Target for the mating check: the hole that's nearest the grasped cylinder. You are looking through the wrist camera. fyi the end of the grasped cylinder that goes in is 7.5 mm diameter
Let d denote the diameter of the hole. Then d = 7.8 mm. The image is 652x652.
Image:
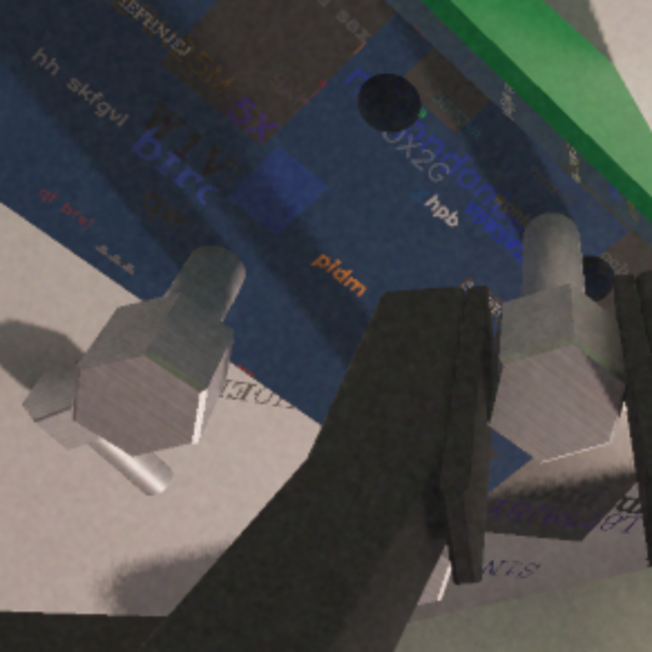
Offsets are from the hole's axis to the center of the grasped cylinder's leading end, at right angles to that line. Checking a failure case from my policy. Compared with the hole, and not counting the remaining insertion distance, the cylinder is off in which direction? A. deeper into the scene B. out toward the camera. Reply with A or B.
B
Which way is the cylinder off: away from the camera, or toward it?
toward
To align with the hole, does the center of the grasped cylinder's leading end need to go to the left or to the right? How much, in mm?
4 mm right
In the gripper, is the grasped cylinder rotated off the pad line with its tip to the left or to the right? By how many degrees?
0°
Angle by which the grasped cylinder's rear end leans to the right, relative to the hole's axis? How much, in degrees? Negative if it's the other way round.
0
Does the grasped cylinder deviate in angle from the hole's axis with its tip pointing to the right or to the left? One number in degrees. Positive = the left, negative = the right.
0
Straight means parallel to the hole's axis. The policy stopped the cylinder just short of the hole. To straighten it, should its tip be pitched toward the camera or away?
Its tip should be pitched toward the camera.
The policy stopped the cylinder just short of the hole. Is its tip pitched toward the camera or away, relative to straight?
Its tip is pitched away from the camera.
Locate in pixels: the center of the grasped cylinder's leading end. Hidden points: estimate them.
[551, 238]
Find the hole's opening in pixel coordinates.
[586, 279]
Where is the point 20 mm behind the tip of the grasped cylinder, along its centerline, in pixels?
[554, 312]
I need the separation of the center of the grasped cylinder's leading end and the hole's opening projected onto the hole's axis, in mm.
0
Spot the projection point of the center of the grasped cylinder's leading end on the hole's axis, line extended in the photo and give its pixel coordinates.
[587, 281]
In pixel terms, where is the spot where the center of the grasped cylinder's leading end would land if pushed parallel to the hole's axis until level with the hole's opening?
[551, 237]
